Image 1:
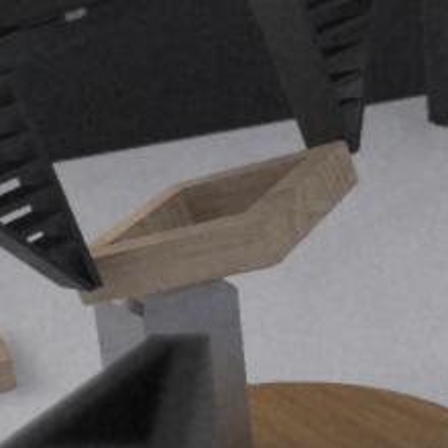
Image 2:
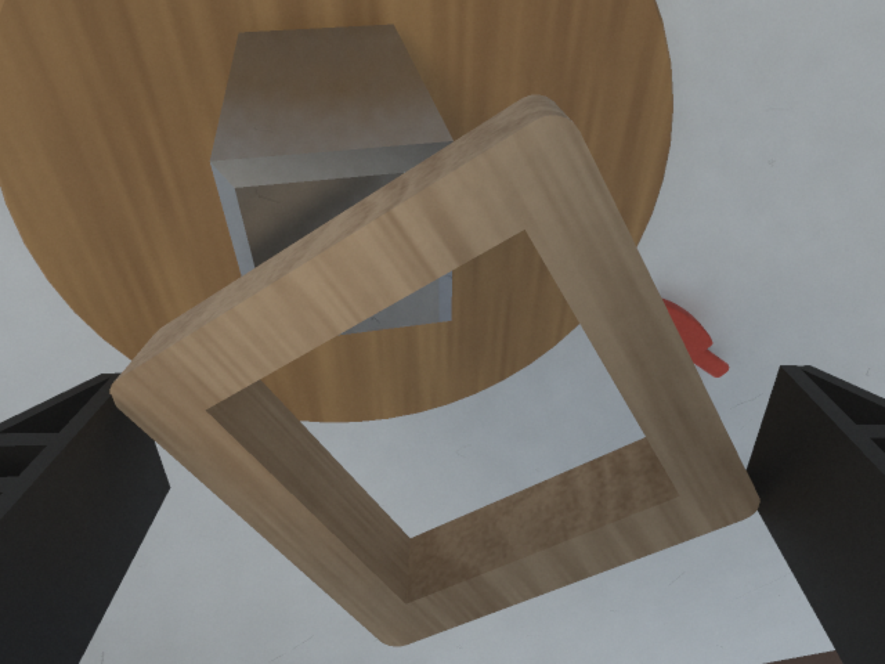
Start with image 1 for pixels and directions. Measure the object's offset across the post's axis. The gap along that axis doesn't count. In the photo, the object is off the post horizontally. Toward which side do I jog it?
The left side
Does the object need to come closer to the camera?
No.
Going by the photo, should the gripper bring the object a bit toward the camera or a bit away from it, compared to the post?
A bit away from the camera, 7.0 mm.
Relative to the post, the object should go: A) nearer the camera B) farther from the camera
B
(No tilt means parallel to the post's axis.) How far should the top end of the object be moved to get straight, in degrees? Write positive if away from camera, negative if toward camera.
-4°
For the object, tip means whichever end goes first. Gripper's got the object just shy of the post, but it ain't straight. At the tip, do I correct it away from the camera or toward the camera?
Away
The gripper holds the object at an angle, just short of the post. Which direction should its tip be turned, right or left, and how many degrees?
Left, 15 degrees
